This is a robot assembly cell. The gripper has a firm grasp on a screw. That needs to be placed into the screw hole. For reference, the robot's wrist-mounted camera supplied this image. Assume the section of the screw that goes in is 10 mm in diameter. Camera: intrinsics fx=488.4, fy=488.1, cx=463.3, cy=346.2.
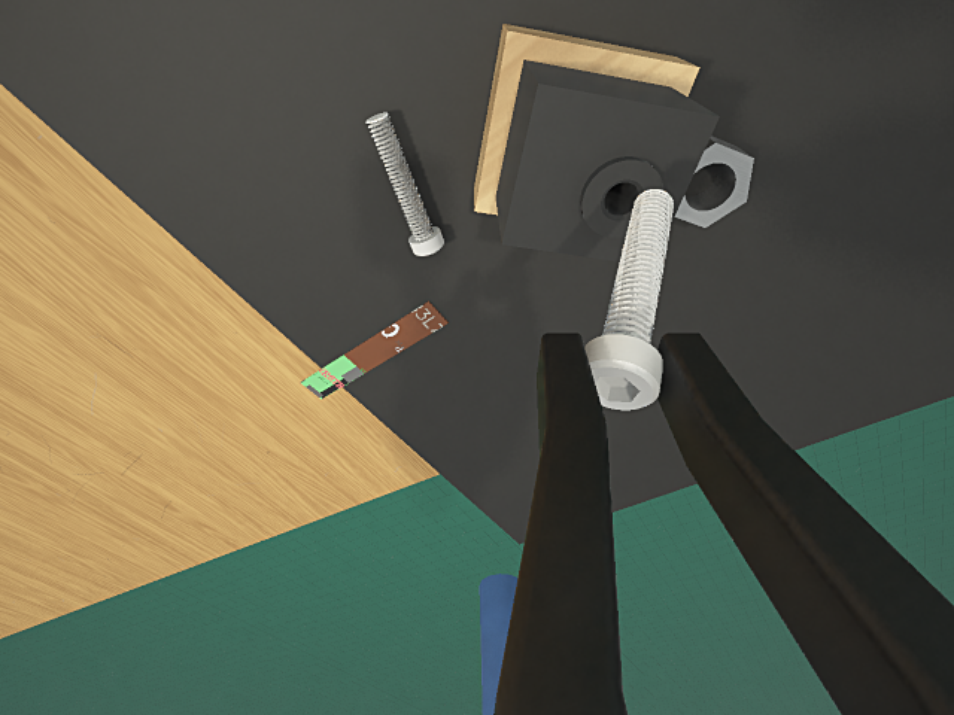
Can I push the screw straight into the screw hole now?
No. Swing the screw's back end 19.9° to the right and 13.3° toward the top of the picture, pivoting on its tip. Shift the screw 9.2 mm toward the bottom of the picture. Then push it straight in.
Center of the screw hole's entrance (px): (622, 200)
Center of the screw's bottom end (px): (653, 204)
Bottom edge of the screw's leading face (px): (650, 219)
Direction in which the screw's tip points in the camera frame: [0.34, -0.75, 0.57]
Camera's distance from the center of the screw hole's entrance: 16.9 cm
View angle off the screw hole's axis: 27.5°
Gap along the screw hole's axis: 25.6 mm
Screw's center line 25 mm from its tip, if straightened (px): (687, 248)
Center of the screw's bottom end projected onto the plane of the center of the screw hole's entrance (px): (628, 171)
